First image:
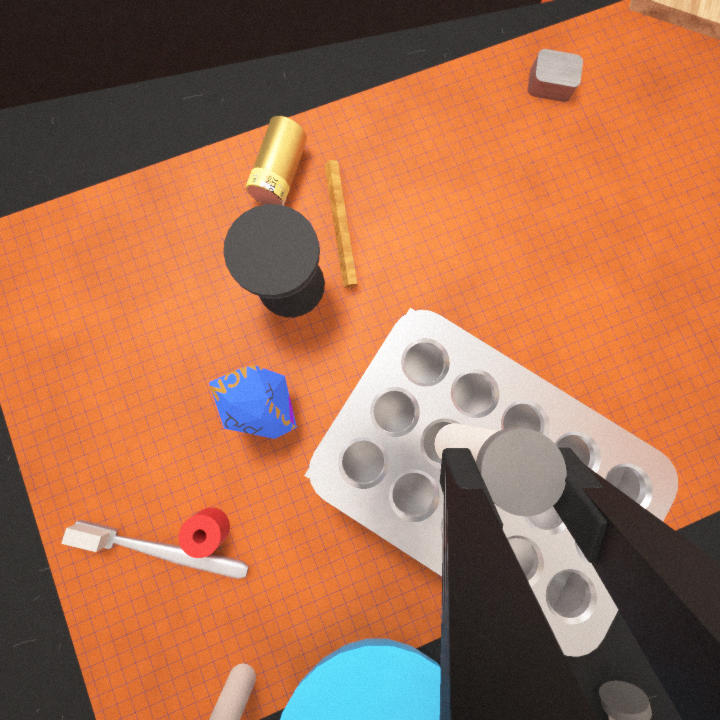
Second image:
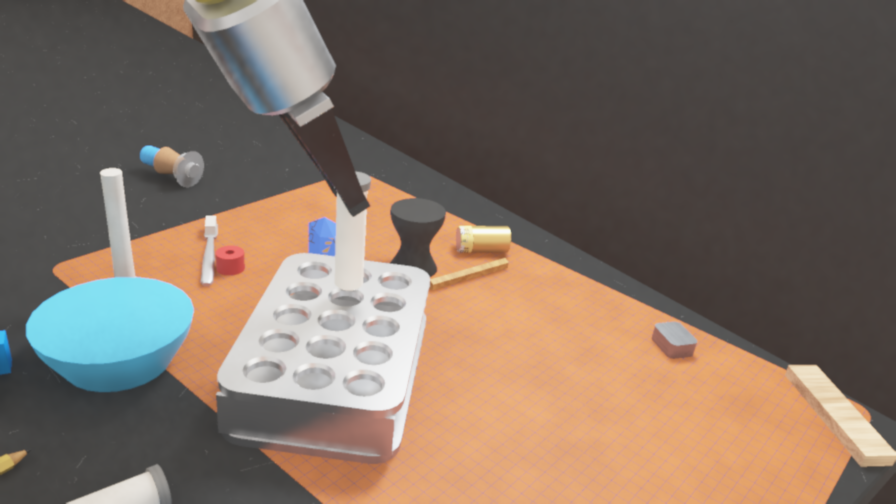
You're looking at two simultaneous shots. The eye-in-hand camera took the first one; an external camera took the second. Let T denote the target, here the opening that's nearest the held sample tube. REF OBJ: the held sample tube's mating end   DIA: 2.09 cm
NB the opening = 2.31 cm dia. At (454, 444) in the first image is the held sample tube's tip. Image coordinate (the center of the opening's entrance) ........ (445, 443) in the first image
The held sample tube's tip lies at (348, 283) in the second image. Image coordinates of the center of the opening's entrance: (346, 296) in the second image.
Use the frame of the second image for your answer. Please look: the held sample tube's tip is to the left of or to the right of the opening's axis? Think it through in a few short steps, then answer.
Tip at (348, 283), opening at (346, 296)
Gap along the axis ≈ 12.4 mm
Pushed straight in, it lands at (348, 297)
Its miss has a component of 2.1 px to the right
Scale that way ≈ 1.34 px/mm
Offset = 2.1 / 1.34 = 1.6 mm
=> right
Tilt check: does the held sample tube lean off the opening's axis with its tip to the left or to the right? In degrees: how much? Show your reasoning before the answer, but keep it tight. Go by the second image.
Tip at (348, 283)
50 mm back along its center line: (350, 223)
If it were straight, that would be at (351, 223)
The difference has a component of 0.1 px to the left
At about 1.42 px/mm, that's 0.1 / 1.42 = 0.1 mm
Its back end leans asin(0.1 / 50) = 0° that way
=> 0°
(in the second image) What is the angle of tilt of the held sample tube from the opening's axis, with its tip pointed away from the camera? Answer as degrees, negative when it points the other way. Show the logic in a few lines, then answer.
Tip at (348, 283)
50 mm back along its center line: (350, 223)
If it were straight, that would be at (351, 223)
The difference has a component of 0.2 px further from the camera
At about 0.64 px/mm, that's 0.2 / 0.64 = 0.3 mm
Its back end leans asin(0.3 / 50) = 0° that way
=> 0
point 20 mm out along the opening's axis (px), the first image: (454, 447)
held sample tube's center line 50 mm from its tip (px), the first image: (486, 456)
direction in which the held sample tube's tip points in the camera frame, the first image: [-0.02, 0.12, 0.99]
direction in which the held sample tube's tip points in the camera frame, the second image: [-0.10, 0.88, 0.47]
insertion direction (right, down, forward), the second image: [-0.10, 0.87, 0.48]
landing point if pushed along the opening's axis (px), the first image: (449, 441)
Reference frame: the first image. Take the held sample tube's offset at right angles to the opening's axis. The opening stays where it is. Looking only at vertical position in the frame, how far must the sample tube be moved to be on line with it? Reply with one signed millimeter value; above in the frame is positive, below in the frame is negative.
-0.9 mm
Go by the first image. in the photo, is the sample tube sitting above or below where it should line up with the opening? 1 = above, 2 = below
1
